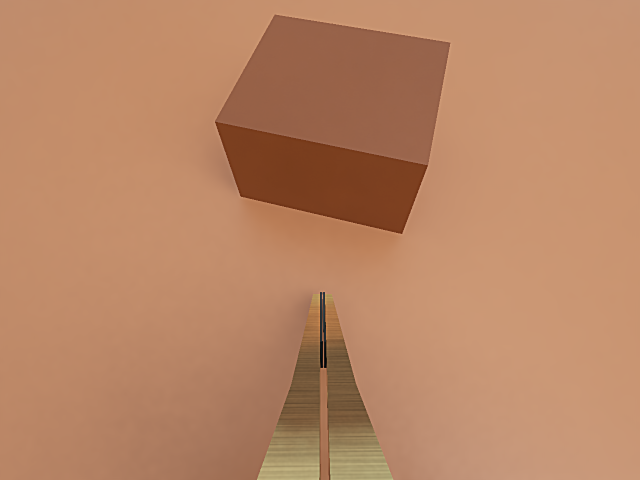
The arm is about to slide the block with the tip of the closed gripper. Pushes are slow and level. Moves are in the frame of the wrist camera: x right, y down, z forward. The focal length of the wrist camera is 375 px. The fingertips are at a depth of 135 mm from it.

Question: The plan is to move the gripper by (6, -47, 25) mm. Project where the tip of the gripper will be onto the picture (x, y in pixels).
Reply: (336, 182)

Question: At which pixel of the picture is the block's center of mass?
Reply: (338, 124)

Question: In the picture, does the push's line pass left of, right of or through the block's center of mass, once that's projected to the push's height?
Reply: Through it

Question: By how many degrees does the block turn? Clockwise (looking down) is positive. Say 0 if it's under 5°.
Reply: 0

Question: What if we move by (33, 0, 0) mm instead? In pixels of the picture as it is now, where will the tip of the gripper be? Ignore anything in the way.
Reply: (413, 303)

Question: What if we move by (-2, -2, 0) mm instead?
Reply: (317, 298)
